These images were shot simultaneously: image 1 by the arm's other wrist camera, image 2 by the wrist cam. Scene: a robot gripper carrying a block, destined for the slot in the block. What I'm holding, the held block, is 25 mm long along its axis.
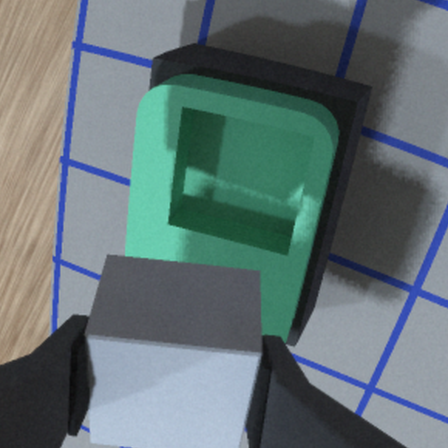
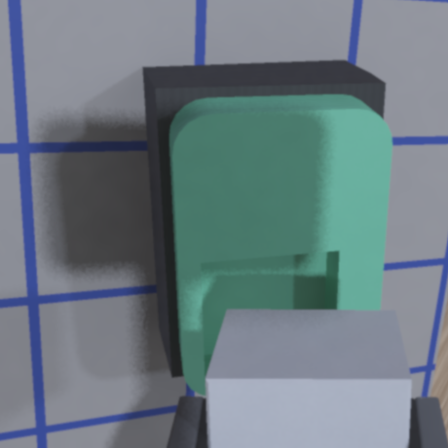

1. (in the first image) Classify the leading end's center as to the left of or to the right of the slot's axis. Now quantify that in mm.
1 mm left
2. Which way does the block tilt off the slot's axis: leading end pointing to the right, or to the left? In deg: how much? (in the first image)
14° left
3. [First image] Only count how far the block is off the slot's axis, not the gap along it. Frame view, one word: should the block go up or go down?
up
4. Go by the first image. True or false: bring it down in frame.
False
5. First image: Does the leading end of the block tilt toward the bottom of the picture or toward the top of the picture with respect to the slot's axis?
up
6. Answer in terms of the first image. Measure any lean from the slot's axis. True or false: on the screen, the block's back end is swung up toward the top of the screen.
False
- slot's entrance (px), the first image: (236, 182)
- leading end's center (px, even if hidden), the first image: (178, 318)
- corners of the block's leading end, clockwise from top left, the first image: (110, 255), (257, 270), (237, 372), (110, 359)
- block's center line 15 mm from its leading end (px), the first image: (172, 366)
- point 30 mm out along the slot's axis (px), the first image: (204, 226)
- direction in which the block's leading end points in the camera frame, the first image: [0.02, -0.68, 0.73]
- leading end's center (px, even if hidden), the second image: (311, 382)
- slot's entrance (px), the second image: (271, 317)
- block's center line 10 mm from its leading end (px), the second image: (310, 413)
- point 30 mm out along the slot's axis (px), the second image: (296, 388)
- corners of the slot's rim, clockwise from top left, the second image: (200, 263), (339, 250), (334, 365), (205, 382)
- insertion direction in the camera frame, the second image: [-0.26, -0.36, 0.90]
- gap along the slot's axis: 47 mm
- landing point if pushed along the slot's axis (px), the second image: (267, 269)
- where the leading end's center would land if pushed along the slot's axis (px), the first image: (232, 230)
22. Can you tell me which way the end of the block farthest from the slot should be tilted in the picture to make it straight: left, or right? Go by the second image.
Right
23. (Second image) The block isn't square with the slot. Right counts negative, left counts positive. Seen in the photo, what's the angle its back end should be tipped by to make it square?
-12°
